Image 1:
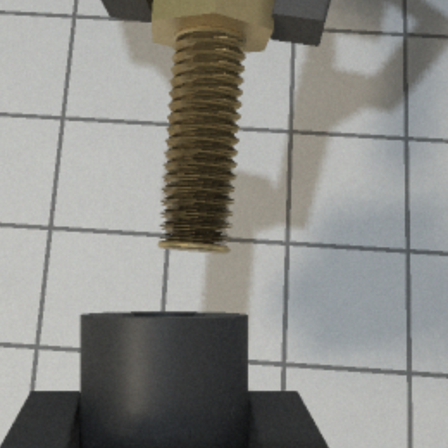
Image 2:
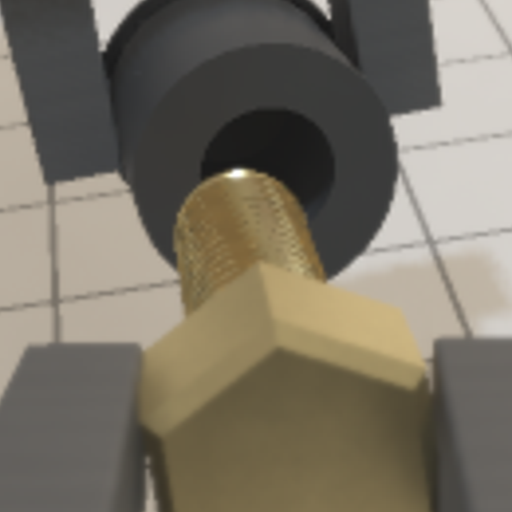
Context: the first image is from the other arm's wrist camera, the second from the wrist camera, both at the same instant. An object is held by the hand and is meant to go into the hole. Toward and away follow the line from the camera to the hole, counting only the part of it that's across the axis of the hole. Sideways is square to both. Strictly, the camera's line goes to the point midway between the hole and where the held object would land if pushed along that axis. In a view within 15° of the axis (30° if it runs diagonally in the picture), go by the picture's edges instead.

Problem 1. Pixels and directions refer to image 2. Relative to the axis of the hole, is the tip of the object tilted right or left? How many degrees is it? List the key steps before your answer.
Tip at (239, 230)
30 mm back along its center line: (274, 376)
If it were straight, that would be at (306, 373)
The difference has a component of 30.2 px left
At about 13.8 px/mm, that's 30.2 / 13.8 = 2.2 mm
Its back end leans asin(2.2 / 30) = 4° that way, so its tip points right
So: Right, 4 degrees

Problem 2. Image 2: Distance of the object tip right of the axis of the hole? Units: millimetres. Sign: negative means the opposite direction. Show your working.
Tip at (239, 230), hole at (268, 173)
Gap along the axis ≈ 9.9 mm
Pushed straight in, it lands at (222, 194)
Its miss has a component of 50.2 px left
Scale that way ≈ 10.52 px/mm
Offset = 50.2 / 10.52 = 4.8 mm
So: -4.8
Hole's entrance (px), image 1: (164, 314)
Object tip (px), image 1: (193, 250)
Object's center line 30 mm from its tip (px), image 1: (208, 62)
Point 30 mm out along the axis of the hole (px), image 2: (336, 293)
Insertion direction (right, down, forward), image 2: [-0.22, -0.23, 0.95]
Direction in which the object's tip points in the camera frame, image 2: [-0.14, -0.23, 0.96]
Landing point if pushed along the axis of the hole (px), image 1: (194, 314)

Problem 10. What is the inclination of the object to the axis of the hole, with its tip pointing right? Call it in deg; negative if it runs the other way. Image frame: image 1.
-5
